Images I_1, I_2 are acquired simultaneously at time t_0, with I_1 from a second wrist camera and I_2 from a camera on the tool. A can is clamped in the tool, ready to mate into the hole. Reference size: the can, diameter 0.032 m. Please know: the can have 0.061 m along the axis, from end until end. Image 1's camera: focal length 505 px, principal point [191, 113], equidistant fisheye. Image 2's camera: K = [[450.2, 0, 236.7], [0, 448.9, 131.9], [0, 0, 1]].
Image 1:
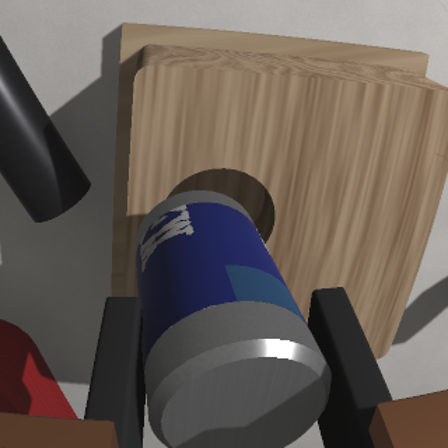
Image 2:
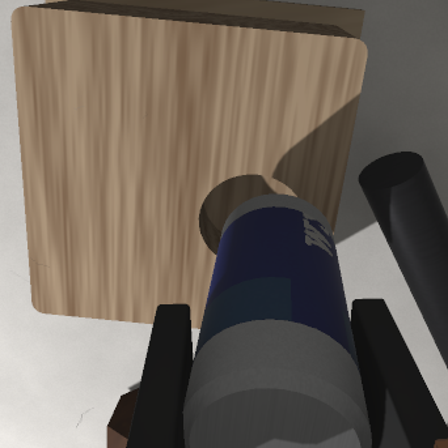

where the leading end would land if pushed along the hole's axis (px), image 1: [192, 224]
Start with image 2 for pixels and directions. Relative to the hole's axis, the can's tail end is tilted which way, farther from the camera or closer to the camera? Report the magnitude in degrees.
farther, 1.1 degrees
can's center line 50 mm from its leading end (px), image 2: [274, 393]
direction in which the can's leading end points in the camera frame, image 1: [-0.13, -0.26, 0.96]
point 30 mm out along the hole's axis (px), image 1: [233, 283]
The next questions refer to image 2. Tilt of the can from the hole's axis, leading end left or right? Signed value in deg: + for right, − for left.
3.4
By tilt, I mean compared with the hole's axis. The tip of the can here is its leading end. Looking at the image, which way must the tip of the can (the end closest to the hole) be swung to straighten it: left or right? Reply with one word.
left
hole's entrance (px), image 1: [218, 221]
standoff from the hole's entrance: 10 mm
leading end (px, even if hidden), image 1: [195, 241]
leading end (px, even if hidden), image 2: [277, 239]
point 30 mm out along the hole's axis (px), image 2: [251, 285]
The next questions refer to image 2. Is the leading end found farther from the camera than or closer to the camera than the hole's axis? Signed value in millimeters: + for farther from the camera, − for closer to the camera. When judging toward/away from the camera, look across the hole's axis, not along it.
0
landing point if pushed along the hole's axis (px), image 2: [275, 222]
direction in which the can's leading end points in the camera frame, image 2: [0.09, -0.35, 0.93]
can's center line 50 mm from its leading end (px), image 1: [233, 374]
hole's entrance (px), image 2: [251, 222]
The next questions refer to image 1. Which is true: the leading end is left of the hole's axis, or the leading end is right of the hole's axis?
left
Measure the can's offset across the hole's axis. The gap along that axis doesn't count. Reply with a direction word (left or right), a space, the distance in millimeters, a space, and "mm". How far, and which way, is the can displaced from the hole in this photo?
left 7 mm
